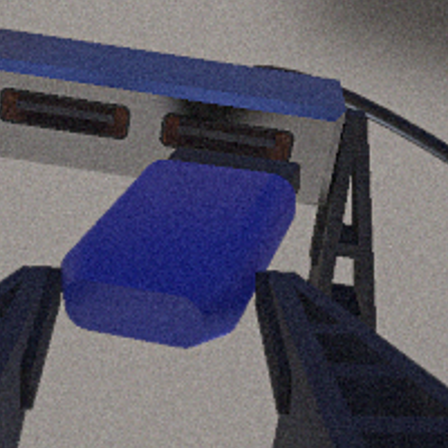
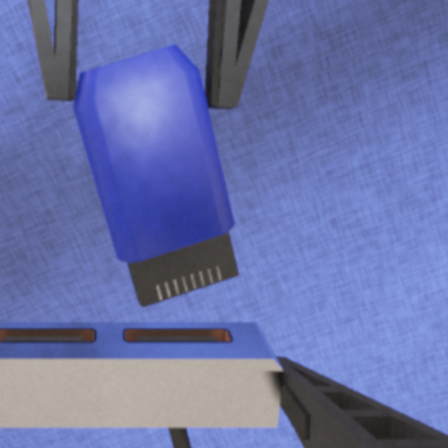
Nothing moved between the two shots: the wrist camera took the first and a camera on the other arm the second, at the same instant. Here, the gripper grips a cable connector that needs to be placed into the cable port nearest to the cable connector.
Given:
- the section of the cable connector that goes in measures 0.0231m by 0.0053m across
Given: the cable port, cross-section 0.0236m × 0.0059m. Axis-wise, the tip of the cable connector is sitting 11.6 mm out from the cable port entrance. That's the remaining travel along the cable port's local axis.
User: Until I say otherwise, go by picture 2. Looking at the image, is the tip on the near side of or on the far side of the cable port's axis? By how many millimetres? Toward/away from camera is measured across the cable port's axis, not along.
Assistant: 0.7 mm to the far side
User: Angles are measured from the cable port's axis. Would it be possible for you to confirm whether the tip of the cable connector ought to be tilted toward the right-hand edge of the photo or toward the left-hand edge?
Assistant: It ought to be tilted toward the left-hand edge.
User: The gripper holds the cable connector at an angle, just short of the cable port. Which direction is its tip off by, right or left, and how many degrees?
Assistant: Right, 16 degrees
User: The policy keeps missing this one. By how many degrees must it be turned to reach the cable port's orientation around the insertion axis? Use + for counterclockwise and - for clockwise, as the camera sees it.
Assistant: -9°
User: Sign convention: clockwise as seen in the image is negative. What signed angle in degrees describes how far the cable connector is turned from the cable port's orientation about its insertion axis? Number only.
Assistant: 9
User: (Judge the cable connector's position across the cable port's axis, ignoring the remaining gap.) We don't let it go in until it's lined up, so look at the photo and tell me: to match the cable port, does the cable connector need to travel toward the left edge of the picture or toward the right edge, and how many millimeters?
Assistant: Toward the left edge, 2.0 mm
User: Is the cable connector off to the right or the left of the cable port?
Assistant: It's off to the right.
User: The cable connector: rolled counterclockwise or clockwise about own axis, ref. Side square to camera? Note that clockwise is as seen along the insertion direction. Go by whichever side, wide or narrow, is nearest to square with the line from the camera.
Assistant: counterclockwise
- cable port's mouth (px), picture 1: [226, 138]
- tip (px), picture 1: [236, 168]
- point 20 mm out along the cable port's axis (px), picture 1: [224, 192]
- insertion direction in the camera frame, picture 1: [0.07, -0.38, 0.92]
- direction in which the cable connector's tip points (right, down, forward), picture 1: [0.34, -0.28, 0.90]
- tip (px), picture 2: [188, 288]
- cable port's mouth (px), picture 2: [177, 335]
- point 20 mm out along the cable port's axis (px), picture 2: [180, 253]
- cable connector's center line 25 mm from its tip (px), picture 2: [160, 182]
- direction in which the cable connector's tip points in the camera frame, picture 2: [0.28, 0.92, 0.27]
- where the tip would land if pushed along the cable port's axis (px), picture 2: [185, 334]
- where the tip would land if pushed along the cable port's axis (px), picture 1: [237, 138]
